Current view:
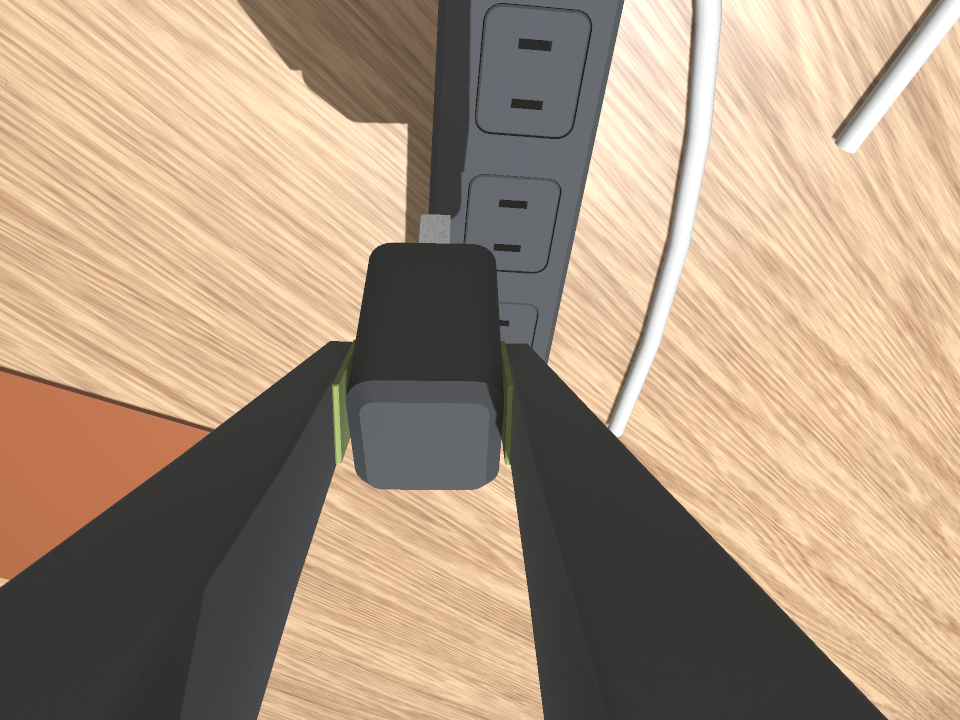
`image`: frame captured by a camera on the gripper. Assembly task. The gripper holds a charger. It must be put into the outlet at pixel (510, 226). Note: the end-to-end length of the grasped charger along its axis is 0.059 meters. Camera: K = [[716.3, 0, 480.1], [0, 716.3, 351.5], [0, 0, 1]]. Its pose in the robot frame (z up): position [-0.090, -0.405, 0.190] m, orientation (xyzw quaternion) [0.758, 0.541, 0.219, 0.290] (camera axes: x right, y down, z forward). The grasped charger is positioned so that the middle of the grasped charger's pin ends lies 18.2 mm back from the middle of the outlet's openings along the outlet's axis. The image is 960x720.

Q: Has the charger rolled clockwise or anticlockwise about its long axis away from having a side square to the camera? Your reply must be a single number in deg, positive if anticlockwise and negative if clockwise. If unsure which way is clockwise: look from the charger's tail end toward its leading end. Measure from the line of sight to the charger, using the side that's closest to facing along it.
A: +3

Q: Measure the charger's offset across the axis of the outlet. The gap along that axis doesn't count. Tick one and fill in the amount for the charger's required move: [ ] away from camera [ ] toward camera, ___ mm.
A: Away from camera, 8.2 mm

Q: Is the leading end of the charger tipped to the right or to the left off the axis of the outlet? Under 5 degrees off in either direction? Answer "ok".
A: ok

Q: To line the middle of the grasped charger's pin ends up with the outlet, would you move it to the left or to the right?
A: Right

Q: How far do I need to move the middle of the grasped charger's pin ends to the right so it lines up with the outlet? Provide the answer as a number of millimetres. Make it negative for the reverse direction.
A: +17.3

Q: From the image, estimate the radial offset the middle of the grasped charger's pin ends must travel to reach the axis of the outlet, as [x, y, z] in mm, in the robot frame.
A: [13.1, 14.0, 0.0]

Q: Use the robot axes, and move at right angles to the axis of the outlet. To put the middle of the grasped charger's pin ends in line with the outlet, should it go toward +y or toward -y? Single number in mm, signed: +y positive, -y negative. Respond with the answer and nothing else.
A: +14.0

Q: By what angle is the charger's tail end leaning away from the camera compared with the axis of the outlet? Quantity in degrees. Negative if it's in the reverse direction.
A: 0

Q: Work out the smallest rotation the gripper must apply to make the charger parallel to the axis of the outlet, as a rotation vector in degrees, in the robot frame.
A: [0, 0, 0]

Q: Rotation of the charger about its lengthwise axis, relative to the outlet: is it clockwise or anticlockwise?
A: Anticlockwise

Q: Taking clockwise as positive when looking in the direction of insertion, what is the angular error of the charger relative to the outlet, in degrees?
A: -3°

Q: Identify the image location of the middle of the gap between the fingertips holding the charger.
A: (429, 374)

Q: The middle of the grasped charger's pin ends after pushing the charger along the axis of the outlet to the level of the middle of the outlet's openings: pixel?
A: (438, 198)

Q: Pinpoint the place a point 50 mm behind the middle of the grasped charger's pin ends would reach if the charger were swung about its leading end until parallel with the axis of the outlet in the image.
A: (427, 407)

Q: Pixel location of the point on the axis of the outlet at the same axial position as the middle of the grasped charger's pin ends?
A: (513, 270)

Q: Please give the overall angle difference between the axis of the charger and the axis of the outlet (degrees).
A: 0 degrees
